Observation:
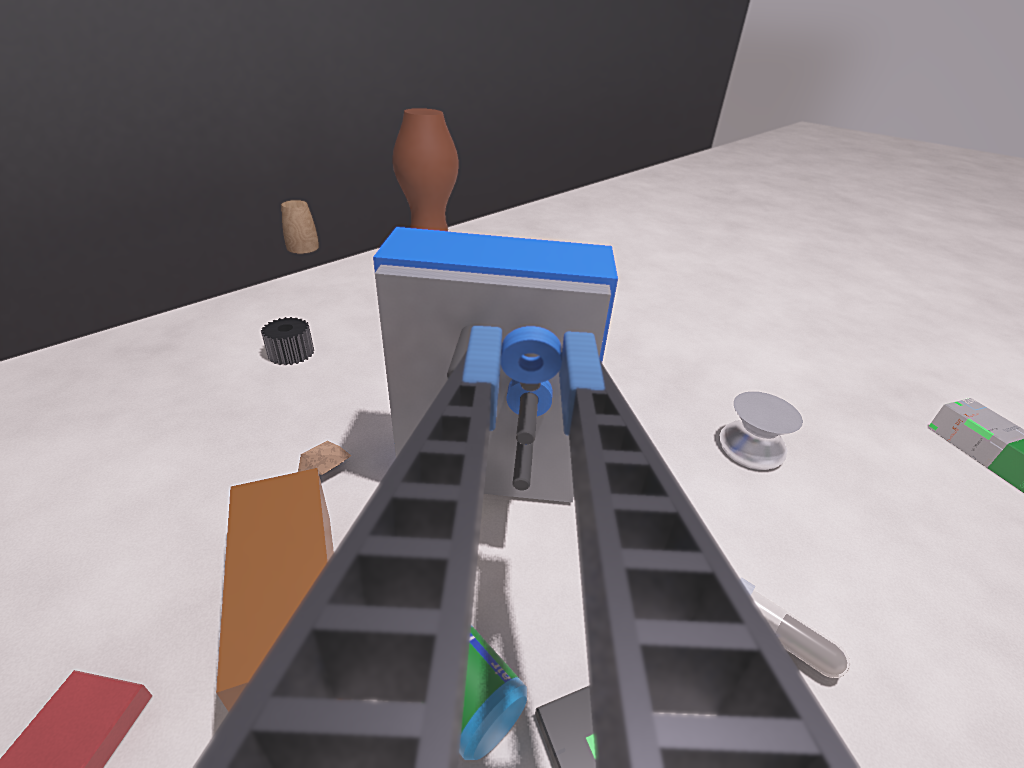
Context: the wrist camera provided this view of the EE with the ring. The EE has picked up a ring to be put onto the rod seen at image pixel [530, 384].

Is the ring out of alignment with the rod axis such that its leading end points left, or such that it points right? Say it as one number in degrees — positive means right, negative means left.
-3

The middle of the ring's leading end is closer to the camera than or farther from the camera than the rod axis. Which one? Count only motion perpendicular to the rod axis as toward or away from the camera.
Closer

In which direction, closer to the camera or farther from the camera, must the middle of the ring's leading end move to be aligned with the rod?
Farther

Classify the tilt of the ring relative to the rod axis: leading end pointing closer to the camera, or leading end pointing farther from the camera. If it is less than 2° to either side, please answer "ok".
Closer

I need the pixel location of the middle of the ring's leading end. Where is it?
[531, 348]

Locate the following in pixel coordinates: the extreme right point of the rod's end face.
[539, 384]

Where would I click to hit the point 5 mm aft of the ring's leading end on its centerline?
[531, 360]

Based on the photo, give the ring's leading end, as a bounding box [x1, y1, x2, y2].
[501, 325, 561, 369]

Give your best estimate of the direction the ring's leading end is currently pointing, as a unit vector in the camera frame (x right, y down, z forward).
[0.04, -0.73, 0.69]

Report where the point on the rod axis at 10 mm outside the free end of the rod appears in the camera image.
[528, 403]

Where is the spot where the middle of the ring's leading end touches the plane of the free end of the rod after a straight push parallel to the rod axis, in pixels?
[532, 338]
